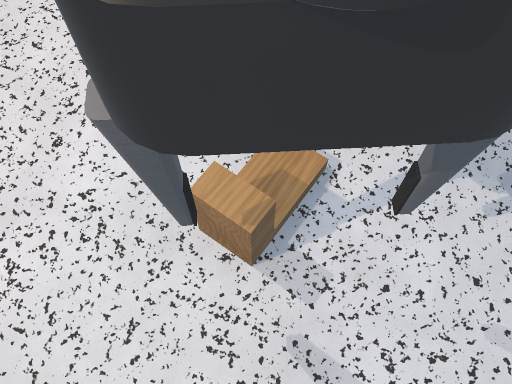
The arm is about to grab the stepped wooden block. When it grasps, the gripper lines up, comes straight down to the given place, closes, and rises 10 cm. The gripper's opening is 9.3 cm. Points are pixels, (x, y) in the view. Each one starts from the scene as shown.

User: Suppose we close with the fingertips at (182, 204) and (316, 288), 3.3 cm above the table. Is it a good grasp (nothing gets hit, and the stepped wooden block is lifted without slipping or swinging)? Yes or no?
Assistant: No

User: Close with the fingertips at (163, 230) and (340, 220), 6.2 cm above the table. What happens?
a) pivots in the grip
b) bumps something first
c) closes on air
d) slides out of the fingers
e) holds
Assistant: c

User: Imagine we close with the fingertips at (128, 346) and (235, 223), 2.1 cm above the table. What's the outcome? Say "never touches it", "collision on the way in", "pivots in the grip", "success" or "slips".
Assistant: collision on the way in

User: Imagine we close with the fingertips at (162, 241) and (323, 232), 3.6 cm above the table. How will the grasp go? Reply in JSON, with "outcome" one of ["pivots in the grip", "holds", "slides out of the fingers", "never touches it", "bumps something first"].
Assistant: {"outcome": "slides out of the fingers"}

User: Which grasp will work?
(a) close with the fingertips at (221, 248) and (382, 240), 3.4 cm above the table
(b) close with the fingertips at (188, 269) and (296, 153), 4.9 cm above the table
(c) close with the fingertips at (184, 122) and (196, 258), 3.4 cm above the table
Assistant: (b)
